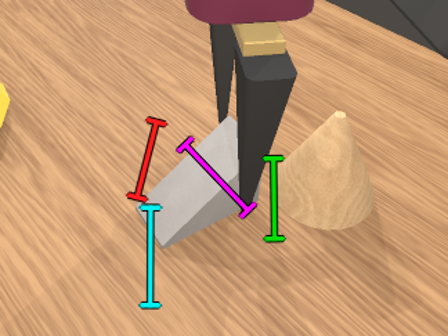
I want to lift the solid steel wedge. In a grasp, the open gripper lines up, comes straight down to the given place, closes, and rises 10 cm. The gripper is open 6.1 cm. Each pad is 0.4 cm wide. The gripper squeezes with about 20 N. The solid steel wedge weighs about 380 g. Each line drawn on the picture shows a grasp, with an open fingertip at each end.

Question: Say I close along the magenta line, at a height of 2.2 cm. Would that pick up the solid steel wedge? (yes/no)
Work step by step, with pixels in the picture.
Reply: Open fingertips: (185, 144) and (247, 210)
Way in: clear.
The fingers overlap it by 0.9 cm from their tips.
Width at the pads: 3.2 cm
Once gripped, the pads press on it head-on.
Weight: about 380 g
Center of mass: (211, 181), 0.1 cm horizontally from the middle of where it's gripped
The pads can hold that.
Answer: yes
